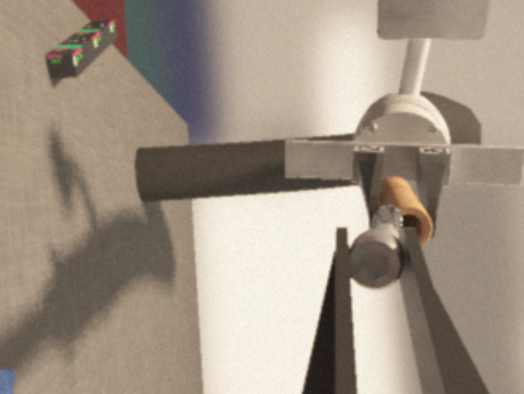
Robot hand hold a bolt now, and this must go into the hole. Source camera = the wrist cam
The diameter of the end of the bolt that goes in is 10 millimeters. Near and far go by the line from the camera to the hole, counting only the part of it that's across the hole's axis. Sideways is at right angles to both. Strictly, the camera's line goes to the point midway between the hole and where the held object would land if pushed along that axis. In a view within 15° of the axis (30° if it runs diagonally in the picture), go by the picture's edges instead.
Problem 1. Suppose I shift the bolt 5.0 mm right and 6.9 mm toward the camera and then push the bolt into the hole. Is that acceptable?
Not yet. That move goes the wrong way. Tilt the bolt's rear end 8.7° right and 4.8° away from the camera, pivoting on its tip. Move the bolt 5.0 mm right and 6.9 mm away from the camera. Then push it straight in.
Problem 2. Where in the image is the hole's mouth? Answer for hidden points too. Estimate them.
(408, 229)
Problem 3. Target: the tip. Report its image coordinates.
(387, 218)
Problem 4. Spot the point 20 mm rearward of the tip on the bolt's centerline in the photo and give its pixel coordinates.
(383, 233)
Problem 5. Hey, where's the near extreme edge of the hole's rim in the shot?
(402, 216)
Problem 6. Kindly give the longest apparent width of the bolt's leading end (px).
28
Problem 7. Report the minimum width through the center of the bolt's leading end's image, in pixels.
26
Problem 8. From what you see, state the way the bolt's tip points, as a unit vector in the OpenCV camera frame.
[0.22, -0.26, 0.94]
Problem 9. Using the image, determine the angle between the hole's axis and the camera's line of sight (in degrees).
18.4
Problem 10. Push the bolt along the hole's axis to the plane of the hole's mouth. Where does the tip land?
(387, 217)
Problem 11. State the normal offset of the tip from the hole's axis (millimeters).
8.5
